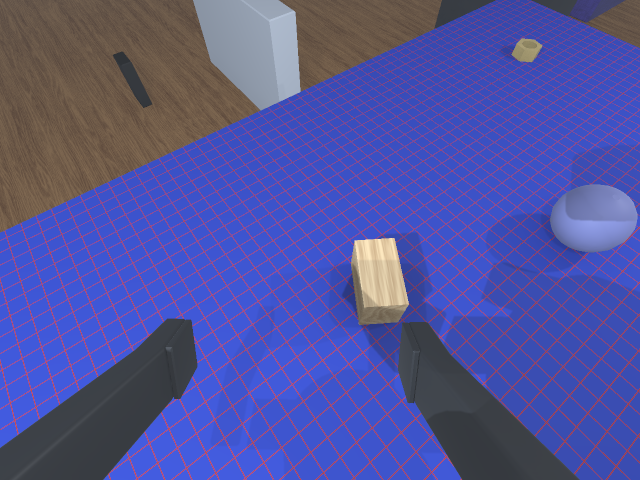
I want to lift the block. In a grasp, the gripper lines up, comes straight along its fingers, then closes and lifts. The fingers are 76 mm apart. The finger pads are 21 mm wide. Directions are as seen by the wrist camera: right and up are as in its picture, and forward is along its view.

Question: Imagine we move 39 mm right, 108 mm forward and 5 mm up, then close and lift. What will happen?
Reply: It's held firmly, and lifts cleanly.
